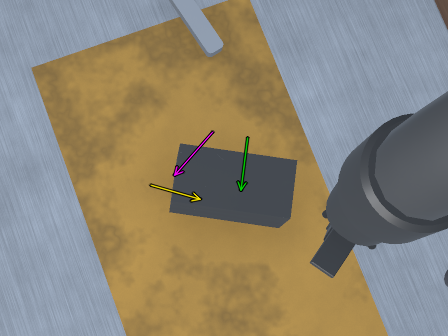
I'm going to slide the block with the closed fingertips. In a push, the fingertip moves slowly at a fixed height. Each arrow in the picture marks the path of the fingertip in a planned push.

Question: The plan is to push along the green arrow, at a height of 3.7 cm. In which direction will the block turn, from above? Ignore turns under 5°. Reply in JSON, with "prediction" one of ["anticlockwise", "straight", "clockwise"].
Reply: {"prediction": "clockwise"}
